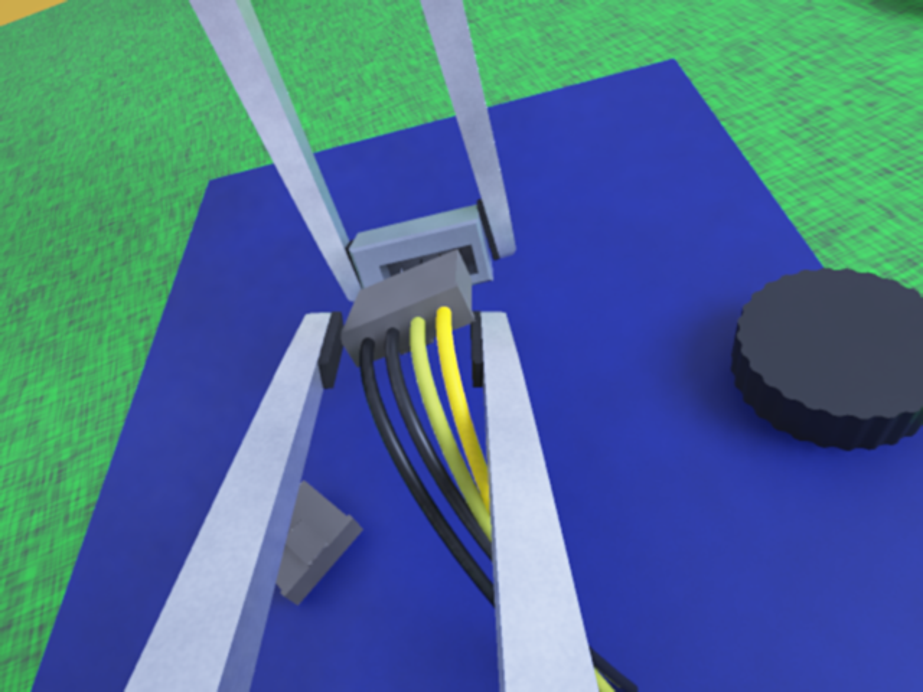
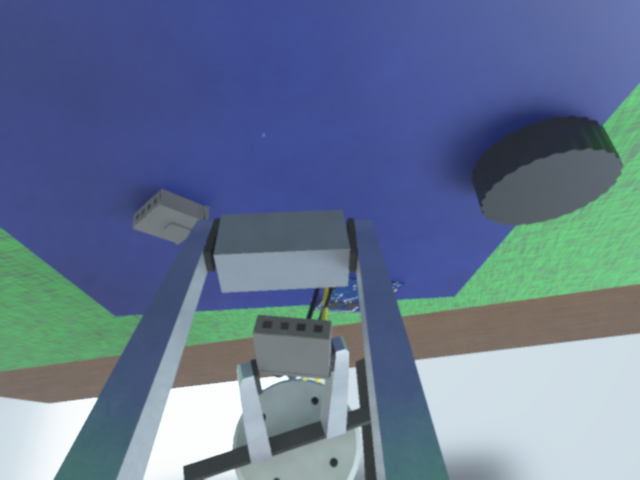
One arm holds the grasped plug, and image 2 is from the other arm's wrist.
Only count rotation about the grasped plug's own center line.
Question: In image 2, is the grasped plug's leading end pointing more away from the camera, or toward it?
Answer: toward
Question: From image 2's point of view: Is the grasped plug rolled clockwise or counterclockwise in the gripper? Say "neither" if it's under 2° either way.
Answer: clockwise
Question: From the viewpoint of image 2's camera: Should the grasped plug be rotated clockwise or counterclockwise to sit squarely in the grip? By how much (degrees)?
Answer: counterclockwise, 24°
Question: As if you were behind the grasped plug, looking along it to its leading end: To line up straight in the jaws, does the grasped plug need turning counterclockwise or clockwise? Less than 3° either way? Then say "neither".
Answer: clockwise
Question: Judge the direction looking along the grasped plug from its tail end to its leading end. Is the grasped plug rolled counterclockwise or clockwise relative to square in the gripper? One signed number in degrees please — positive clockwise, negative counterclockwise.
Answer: -24
